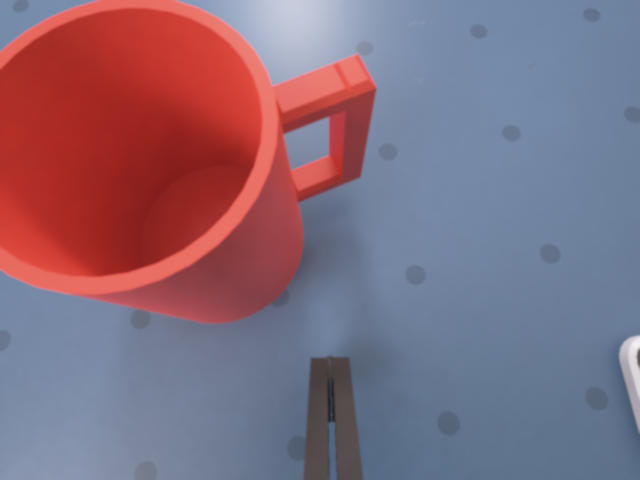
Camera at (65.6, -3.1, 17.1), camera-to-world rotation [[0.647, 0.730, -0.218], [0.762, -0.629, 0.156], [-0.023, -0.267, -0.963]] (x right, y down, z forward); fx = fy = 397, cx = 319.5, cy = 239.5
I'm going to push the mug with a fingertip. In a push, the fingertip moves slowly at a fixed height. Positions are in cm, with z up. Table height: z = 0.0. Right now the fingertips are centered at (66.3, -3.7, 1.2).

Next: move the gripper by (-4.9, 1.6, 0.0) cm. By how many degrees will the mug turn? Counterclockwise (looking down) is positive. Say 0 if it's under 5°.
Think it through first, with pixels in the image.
The push goes from (330, 376) to (282, 254).
In the image, it goes mostly up.
The center of mass is at (207, 201). Projected to the push's height, it's at (226, 225).
The push's line passes right of the center of mass.
Pushing up, right of the center of mass, turns it counterclockwise.
Answer: 12

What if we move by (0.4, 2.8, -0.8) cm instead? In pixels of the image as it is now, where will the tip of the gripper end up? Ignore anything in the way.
(388, 335)

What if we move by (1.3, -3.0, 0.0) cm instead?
(291, 461)

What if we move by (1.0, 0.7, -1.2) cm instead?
(358, 382)

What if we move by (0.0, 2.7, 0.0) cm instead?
(382, 329)
